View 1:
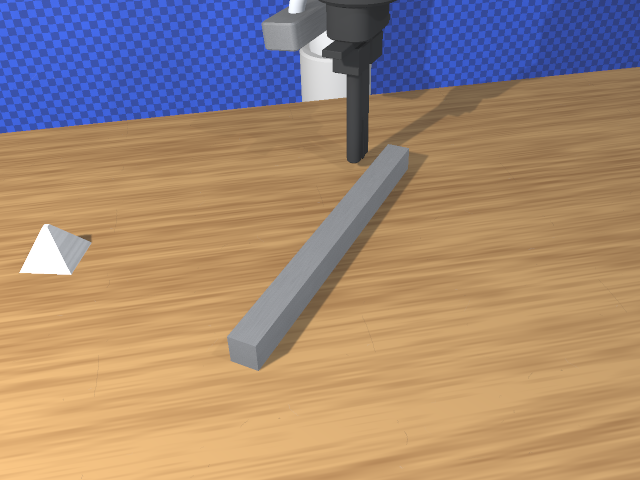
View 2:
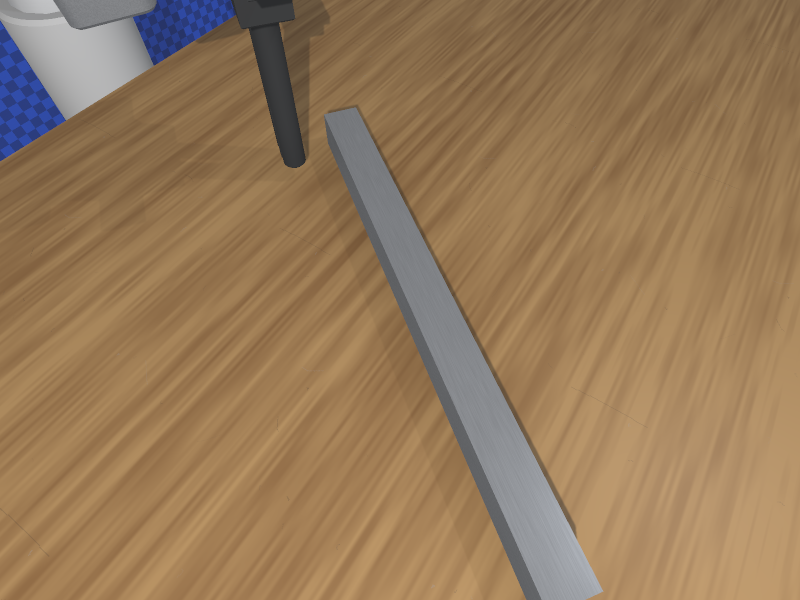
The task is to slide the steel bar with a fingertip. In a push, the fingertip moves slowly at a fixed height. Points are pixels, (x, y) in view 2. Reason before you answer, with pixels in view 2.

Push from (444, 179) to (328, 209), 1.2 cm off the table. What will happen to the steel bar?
Center of mass: (421, 295)
Looking along the push, its line passes 6.9 cm right of the center of mass.
Pushing on the right turns it counterclockwise.
Answer: It slides, and turns counterclockwise by about 15° (seen from above).
